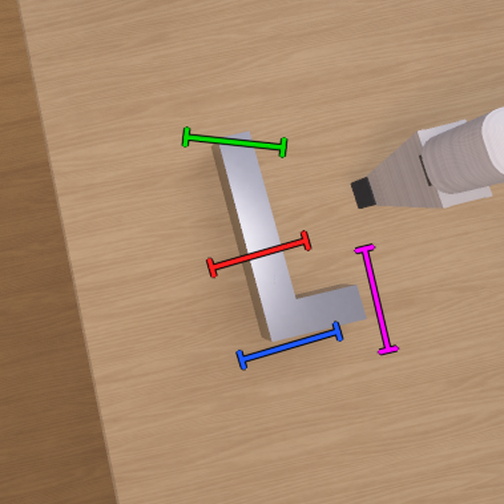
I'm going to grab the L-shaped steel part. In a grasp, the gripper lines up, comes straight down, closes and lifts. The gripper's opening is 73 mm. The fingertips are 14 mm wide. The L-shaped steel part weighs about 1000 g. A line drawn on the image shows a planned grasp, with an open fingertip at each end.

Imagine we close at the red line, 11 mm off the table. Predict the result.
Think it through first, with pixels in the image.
Open fingertips: (211, 267) and (305, 240)
Way in: clear.
The fingers overlap it by 18 mm from their tips.
Width at the pads: 24 mm
Once gripped, the pads press on it head-on.
Weight: about 1000 g
Center of mass: (271, 251), 7 mm horizontally from the middle of where it's gripped
The pads can hold that.
Answer: It's held firmly, and lifts cleanly.
